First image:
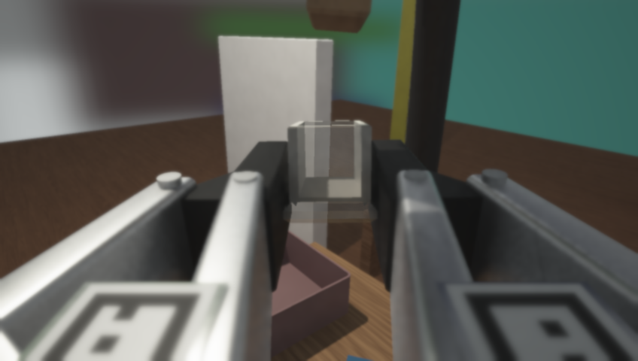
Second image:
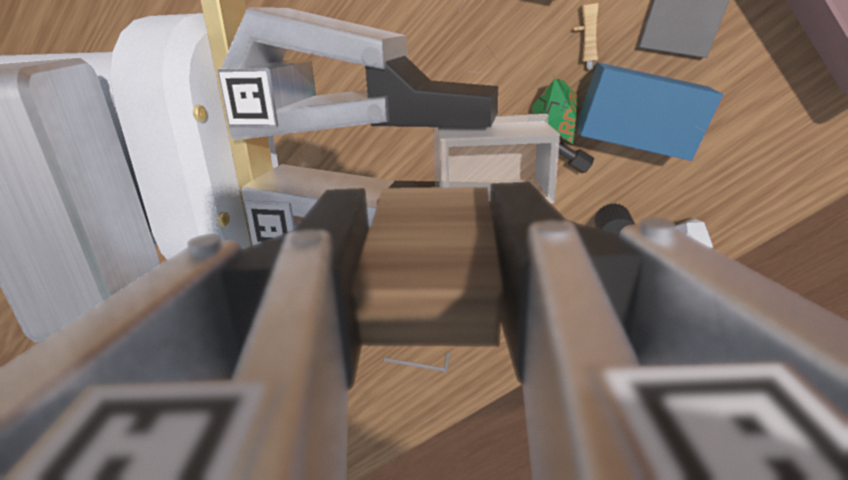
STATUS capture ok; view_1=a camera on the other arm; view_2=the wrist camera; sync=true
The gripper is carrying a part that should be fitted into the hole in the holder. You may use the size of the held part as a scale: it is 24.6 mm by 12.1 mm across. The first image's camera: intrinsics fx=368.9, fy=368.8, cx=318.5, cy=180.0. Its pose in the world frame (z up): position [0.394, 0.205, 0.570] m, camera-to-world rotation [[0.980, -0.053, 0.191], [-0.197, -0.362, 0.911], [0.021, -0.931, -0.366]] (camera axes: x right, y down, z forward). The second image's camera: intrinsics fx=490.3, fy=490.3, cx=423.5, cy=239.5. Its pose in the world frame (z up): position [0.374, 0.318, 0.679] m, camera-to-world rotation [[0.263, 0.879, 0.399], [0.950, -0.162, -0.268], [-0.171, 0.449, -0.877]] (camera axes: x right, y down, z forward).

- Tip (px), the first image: [336, 24]
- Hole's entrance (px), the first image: [329, 123]
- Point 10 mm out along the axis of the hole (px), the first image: [328, 86]
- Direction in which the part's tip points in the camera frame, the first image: [-0.08, 0.96, 0.26]
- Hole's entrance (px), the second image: [499, 172]
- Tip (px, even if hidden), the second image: [435, 209]
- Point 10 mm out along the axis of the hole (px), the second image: [504, 183]
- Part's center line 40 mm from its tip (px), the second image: [427, 314]
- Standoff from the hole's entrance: 22 mm
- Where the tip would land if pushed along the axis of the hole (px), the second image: [433, 181]
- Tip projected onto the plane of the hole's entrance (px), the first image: [337, 126]

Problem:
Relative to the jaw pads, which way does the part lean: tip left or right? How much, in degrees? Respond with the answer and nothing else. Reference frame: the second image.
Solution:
Right, 4°

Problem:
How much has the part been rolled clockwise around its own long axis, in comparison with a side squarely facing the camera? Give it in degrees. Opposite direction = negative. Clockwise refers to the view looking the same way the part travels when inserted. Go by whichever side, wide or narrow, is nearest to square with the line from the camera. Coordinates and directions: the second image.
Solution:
-6

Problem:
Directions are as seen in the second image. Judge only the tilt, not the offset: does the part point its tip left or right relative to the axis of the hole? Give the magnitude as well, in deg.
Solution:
Right, 5°

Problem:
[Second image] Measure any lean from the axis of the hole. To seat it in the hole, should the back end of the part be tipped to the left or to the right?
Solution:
right

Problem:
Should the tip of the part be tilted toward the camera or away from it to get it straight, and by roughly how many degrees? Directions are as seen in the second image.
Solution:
Away from the camera, 5°

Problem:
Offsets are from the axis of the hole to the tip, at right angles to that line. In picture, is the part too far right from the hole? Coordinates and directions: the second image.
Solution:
No

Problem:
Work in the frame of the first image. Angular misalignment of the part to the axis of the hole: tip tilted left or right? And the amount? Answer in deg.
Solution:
Left, 6°

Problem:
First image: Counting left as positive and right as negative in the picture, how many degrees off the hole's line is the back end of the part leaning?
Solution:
-6°
